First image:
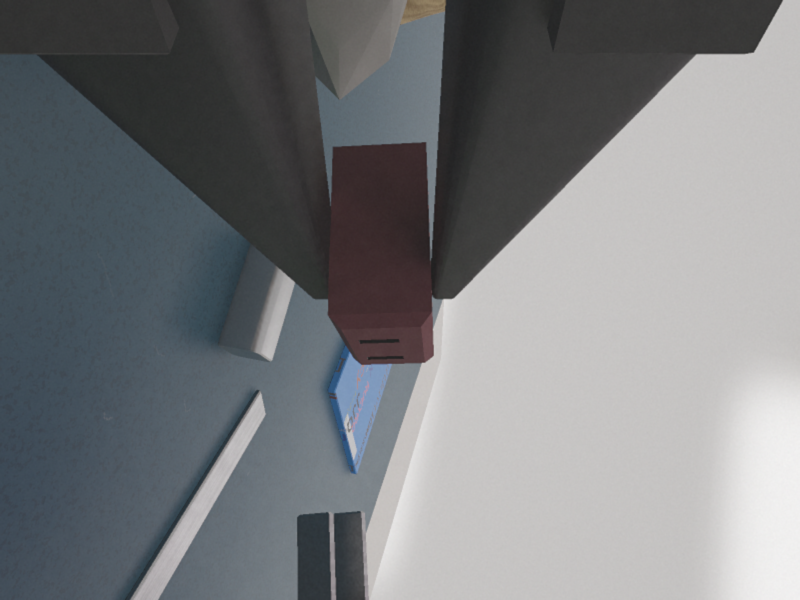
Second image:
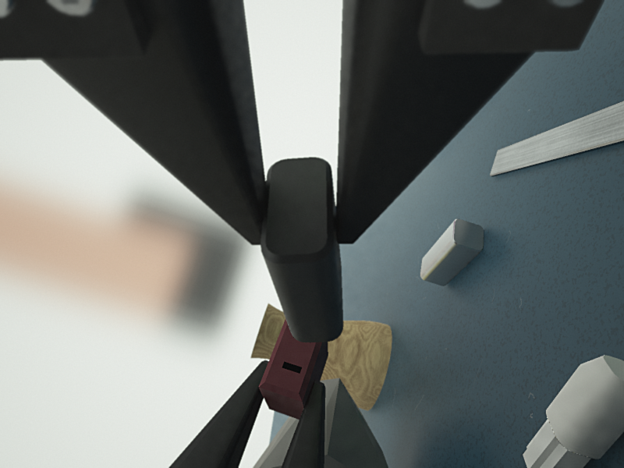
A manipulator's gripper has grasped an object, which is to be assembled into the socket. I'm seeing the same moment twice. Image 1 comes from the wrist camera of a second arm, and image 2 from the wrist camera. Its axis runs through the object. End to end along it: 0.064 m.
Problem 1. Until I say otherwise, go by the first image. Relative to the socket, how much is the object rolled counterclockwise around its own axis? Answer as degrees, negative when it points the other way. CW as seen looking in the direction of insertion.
18

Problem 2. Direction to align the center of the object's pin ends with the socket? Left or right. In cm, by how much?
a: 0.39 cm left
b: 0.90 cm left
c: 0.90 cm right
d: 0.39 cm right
c

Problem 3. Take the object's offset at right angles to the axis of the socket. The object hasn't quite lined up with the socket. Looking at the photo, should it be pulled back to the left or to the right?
It should be pulled back to the right.

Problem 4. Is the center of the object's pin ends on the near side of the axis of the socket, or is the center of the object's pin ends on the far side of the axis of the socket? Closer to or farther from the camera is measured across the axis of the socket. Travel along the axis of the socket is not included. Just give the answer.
far side

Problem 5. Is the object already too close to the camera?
No

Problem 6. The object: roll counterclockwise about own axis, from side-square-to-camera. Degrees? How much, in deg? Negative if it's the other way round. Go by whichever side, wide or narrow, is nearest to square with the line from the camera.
28
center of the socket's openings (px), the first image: (382, 350)
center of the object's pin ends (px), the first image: (332, 512)
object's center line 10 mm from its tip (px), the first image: (334, 573)
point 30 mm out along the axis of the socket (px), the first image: (383, 516)
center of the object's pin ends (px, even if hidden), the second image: (321, 320)
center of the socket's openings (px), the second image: (297, 352)
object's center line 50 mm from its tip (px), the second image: (304, 236)
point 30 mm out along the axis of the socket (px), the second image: (291, 320)
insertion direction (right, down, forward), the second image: [0.04, 0.58, 0.82]
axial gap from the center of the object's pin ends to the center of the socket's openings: 2.93 cm
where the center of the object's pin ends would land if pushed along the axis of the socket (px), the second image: (323, 351)
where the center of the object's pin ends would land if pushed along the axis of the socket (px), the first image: (336, 355)
